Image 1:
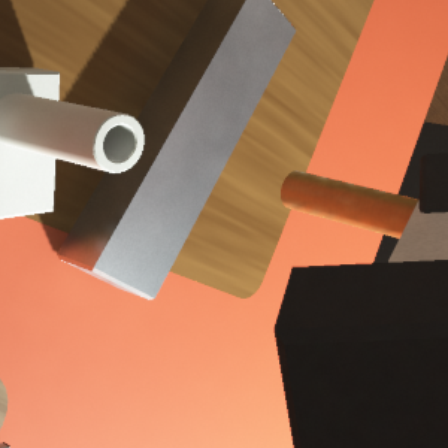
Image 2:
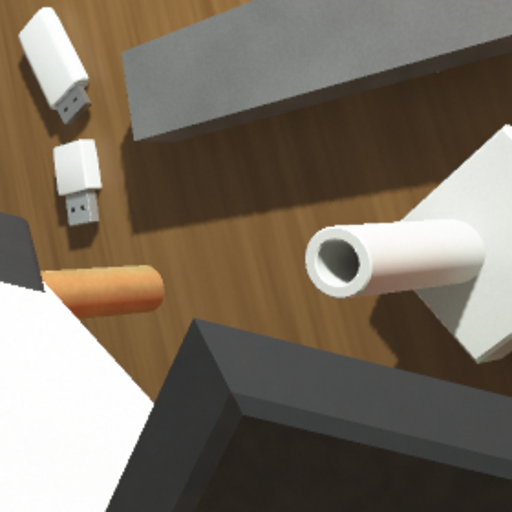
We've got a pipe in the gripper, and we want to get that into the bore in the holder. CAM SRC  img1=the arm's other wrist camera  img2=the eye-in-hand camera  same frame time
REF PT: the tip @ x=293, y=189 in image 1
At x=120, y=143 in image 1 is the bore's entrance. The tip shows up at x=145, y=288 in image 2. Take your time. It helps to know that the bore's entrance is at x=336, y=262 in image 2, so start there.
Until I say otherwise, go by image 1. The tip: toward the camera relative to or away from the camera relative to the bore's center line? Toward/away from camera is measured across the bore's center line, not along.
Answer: toward
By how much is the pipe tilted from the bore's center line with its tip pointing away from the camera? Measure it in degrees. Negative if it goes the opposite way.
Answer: -1
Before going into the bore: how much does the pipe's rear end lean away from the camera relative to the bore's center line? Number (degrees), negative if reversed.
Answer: 1
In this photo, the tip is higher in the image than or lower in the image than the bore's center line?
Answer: lower
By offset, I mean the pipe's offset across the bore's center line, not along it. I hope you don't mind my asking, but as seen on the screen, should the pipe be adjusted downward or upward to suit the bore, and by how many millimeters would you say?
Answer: Upward, 1 mm
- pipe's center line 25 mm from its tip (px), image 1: x=388, y=213
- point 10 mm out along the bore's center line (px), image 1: x=145, y=149
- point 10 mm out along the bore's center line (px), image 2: x=308, y=265
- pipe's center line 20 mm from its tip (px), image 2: x=64, y=295
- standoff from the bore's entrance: 62 mm
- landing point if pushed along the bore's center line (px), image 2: x=345, y=268
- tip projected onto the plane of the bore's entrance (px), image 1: x=112, y=147
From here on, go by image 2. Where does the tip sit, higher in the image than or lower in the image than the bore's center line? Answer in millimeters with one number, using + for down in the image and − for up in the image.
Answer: 1
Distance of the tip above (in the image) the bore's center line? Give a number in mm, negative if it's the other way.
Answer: -1
